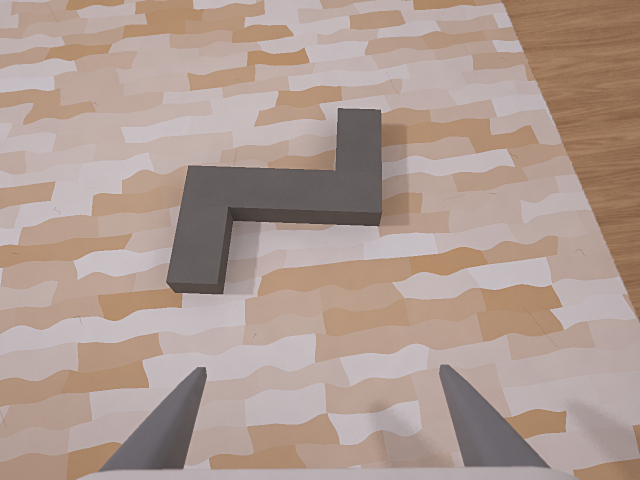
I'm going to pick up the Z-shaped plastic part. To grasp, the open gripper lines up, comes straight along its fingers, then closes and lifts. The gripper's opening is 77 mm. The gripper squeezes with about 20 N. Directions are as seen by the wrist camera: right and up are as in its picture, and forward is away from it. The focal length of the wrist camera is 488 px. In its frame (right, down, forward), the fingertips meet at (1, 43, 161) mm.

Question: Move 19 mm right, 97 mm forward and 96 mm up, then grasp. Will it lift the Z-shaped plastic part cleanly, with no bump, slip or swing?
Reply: Yes.

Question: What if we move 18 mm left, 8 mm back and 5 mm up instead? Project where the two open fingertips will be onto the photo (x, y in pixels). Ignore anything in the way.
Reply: (143, 361) and (389, 359)

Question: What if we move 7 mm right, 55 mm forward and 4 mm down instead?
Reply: (250, 347) and (424, 345)
